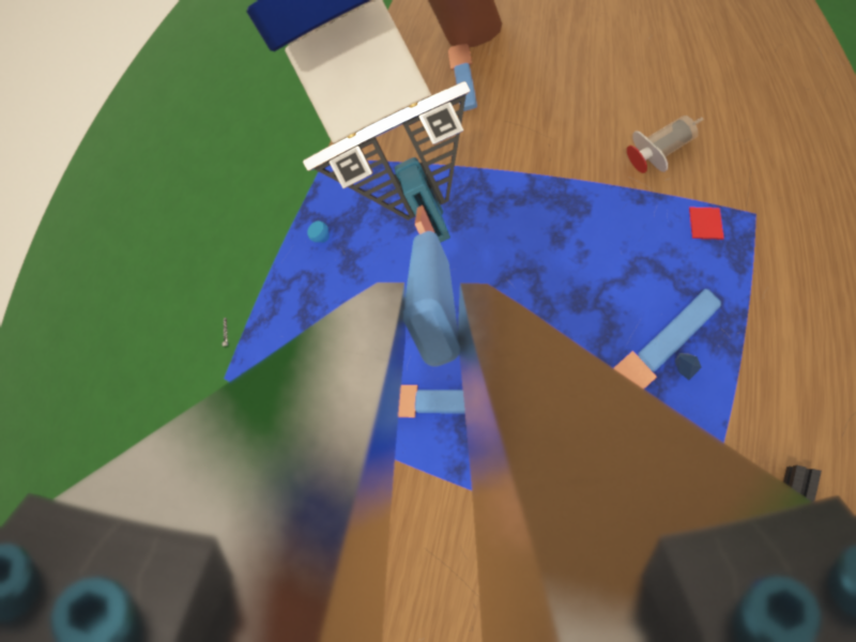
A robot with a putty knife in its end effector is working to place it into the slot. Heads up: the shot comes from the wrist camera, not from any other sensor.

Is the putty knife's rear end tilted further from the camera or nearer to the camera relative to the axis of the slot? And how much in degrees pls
18 degrees nearer

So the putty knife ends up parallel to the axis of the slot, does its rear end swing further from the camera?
yes

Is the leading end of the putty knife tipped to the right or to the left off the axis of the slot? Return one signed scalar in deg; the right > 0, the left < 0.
4

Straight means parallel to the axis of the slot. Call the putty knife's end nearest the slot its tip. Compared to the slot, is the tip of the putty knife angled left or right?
Right.

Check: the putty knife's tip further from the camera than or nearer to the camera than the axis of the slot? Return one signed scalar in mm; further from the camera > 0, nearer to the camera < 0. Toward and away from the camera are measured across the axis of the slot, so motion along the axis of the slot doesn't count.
2.2

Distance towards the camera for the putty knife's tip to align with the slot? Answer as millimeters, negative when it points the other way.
2.2

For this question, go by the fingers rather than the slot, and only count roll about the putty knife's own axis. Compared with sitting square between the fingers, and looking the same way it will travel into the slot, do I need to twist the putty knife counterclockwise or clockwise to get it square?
clockwise

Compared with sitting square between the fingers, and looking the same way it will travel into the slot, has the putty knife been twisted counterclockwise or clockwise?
counterclockwise
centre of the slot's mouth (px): (428, 216)
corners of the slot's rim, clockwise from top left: (413, 196), (420, 193), (442, 235), (435, 238)
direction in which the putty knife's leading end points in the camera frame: [0.00, -0.40, 0.92]
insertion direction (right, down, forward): [-0.15, -0.63, 0.76]
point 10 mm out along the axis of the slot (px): (431, 226)
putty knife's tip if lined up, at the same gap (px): (430, 223)
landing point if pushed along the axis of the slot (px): (428, 220)
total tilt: 19 degrees
